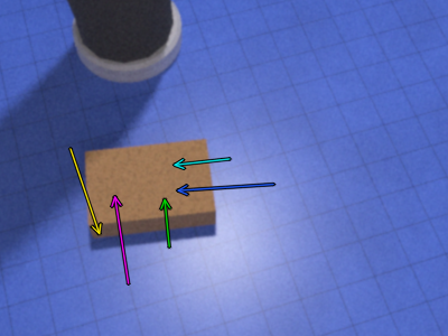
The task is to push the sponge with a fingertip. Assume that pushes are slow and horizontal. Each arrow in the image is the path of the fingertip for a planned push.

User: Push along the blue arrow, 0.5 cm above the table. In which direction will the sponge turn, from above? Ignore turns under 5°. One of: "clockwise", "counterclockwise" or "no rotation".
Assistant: no rotation
